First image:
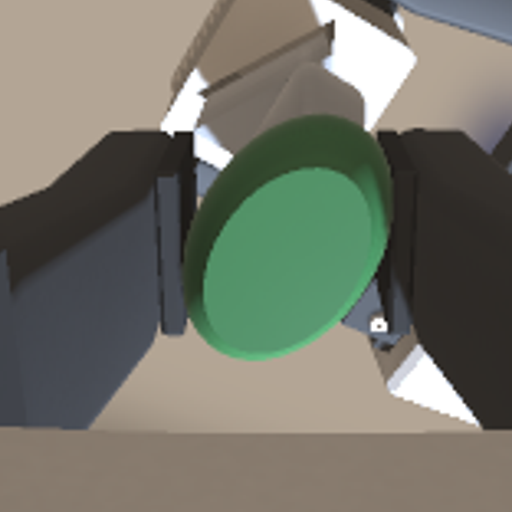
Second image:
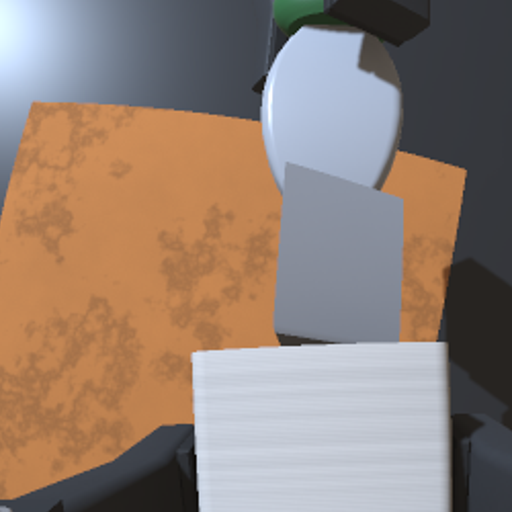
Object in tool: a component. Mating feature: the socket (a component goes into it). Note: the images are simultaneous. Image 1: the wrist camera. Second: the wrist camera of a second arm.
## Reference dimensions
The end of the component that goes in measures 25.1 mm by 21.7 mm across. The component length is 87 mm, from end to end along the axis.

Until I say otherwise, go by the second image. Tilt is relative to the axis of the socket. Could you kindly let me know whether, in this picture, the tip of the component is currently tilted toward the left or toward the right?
The tip is tilted toward the left.
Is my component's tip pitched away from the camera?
No.
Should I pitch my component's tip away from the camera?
Yes.
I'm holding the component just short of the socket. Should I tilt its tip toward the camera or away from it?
Away from the camera.
